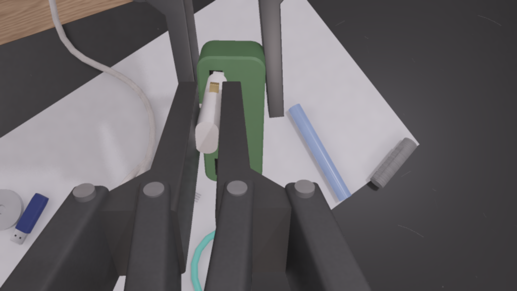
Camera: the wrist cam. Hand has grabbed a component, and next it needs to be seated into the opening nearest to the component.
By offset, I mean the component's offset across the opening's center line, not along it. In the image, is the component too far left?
No
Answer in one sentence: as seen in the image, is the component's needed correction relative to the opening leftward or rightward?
Its needed correction is leftward.
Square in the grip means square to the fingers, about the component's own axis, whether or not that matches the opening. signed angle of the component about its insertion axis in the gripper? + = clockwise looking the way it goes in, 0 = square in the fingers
+6°
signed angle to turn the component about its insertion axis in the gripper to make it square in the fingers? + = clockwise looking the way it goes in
-6°
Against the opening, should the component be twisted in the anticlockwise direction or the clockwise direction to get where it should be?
anticlockwise
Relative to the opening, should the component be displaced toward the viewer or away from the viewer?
Away from the viewer
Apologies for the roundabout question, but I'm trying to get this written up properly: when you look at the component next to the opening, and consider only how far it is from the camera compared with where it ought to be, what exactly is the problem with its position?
It's too close to the camera
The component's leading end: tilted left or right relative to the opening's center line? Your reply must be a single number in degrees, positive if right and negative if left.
1
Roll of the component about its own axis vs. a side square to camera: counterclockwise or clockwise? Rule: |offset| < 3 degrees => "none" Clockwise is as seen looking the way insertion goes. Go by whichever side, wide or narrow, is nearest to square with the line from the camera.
Counterclockwise
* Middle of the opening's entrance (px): [216, 81]
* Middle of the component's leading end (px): [218, 79]
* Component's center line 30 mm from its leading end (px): [209, 122]
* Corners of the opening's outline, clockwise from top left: [209, 70], [222, 70], [223, 92], [210, 92]
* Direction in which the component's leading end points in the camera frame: [0.02, -0.60, 0.80]
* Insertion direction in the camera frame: [0.00, -0.60, 0.80]
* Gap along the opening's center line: 0.2 mm
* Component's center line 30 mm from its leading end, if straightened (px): [211, 122]
